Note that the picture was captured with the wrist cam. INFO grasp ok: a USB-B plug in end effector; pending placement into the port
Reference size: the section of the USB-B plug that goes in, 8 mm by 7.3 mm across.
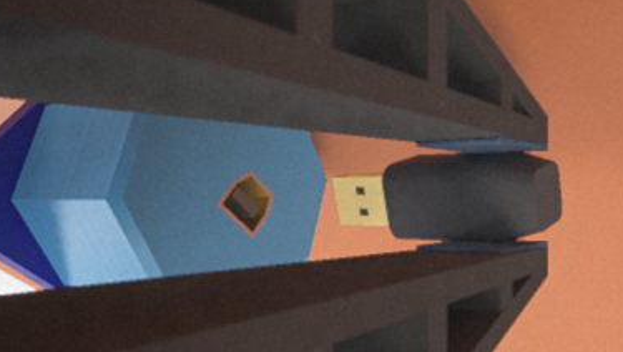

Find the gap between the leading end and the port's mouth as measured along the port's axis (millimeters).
23.8

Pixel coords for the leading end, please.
[350, 195]

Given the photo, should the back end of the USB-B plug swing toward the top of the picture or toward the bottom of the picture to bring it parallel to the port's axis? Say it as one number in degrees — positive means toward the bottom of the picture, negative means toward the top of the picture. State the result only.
0

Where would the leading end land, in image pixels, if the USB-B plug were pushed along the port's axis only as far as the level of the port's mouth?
[253, 195]

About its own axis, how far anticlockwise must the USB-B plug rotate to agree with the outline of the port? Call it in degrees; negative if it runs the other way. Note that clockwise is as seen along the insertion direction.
36

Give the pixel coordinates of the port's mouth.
[249, 202]

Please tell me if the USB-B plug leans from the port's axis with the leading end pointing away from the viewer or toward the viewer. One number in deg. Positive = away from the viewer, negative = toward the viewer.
0

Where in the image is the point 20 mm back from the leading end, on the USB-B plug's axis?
[449, 195]

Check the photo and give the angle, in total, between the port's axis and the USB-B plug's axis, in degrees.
0
